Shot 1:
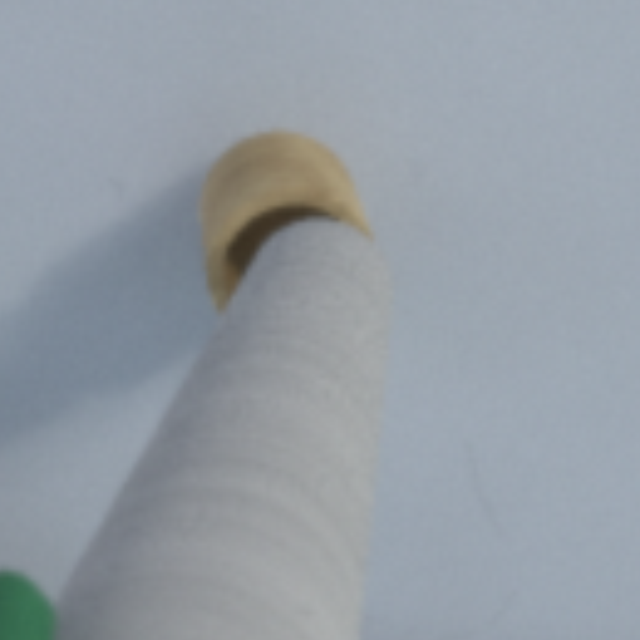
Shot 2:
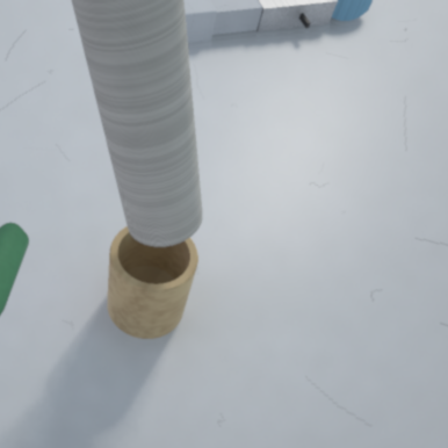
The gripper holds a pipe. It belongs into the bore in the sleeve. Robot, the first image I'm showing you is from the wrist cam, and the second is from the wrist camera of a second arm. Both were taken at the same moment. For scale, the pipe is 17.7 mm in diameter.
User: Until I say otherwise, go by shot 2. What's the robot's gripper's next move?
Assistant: Swing the pipe's back end 14° right and 4° closer to the camera, pivoting on its tip. Move the pipe 1.0 mm left and 2.6 mm closer to the camera. Then push it straight in.
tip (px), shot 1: [320, 291]
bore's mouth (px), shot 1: [293, 271]
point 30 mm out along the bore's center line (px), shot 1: [315, 371]
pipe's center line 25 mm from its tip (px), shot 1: [306, 336]
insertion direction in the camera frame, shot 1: [0.04, -0.48, 0.87]
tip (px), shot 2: [164, 218]
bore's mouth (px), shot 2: [153, 253]
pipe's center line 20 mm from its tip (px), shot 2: [152, 149]
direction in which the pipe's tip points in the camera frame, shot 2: [0.21, 0.62, 0.75]
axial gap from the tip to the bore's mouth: 10.7 mm
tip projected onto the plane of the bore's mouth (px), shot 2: [159, 245]
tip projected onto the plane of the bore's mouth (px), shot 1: [312, 259]

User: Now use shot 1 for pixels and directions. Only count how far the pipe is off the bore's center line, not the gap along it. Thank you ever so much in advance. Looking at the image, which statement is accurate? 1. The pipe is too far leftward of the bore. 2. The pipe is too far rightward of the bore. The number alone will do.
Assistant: 2

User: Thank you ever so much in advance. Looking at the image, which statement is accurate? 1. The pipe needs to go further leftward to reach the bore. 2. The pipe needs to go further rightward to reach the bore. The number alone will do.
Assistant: 1
